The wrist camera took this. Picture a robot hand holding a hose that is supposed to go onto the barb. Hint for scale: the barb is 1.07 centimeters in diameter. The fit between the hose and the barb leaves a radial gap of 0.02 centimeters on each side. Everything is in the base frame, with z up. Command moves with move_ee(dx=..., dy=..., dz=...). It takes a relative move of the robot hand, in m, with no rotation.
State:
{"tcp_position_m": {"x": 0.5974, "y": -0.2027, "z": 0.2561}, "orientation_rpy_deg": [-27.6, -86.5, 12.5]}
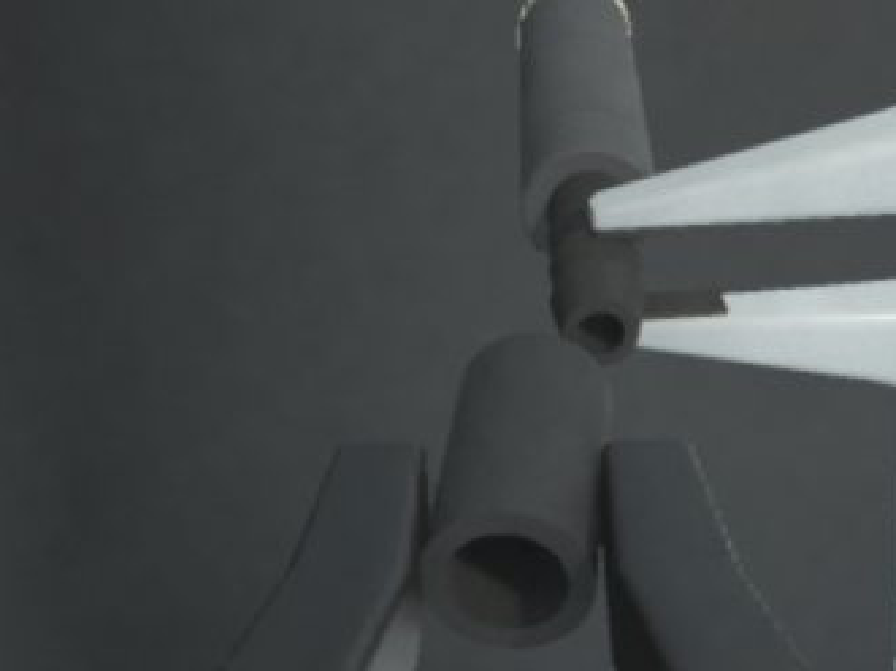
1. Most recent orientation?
[-27.6, -86.5, 12.5]
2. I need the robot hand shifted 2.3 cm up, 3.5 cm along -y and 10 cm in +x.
move_ee(dx=0.1000, dy=-0.0350, dz=0.0230)
